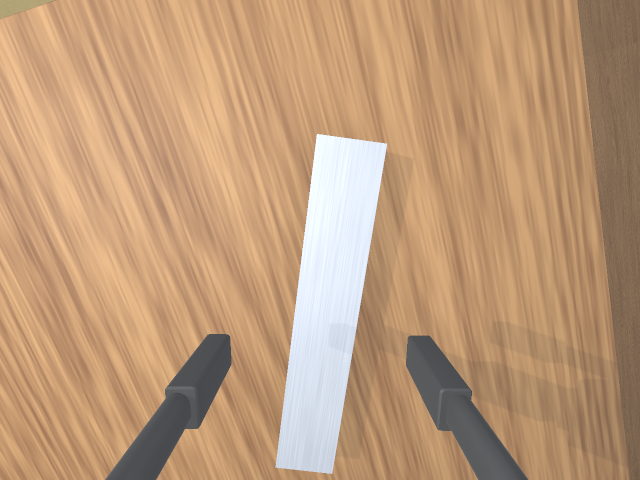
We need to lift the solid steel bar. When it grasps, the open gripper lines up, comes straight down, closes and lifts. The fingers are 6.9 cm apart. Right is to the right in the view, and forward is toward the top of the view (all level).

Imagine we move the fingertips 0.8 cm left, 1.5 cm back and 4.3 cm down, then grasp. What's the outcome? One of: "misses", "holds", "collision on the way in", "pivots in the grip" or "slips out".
misses

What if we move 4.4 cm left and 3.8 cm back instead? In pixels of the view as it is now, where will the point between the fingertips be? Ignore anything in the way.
(214, 433)

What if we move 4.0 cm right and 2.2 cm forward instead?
(423, 298)

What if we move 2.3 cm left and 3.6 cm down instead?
(275, 311)

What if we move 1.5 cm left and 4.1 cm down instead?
(292, 307)
